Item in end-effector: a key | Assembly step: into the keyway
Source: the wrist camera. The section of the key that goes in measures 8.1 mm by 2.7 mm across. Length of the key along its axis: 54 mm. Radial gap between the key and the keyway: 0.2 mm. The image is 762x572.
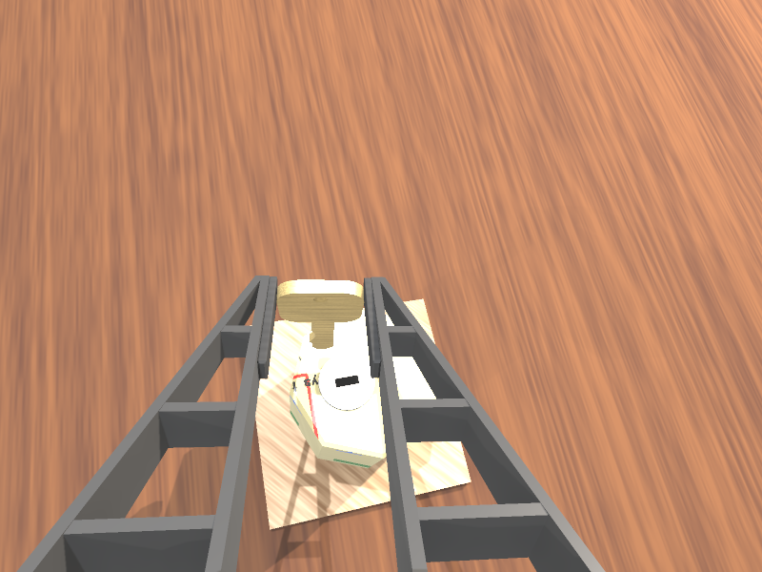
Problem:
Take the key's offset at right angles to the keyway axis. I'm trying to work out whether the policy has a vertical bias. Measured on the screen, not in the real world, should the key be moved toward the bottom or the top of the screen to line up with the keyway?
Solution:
Bottom
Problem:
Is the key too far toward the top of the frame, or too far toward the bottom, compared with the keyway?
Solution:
Too far toward the top
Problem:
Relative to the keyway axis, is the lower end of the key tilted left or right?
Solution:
Right
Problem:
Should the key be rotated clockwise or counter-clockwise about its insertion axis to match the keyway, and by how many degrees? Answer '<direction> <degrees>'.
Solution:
counter-clockwise 10
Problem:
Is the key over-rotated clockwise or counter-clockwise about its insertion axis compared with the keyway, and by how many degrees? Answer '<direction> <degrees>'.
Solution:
clockwise 10
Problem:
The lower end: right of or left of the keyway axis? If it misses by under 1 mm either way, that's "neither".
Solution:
Left
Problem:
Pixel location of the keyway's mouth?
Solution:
x=347, y=381
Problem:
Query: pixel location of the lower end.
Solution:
x=321, y=345
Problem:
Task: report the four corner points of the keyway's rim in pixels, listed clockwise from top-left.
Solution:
x=334, y=379, x=357, y=374, x=359, y=383, x=336, y=387
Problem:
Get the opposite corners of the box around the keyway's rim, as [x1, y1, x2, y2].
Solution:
[334, 374, 359, 387]
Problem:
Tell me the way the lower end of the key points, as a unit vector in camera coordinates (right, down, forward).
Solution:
[-0.10, 0.39, 0.92]
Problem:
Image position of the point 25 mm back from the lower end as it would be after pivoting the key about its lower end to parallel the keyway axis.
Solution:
x=325, y=322
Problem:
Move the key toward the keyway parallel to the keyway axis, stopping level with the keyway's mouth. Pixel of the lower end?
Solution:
x=320, y=353
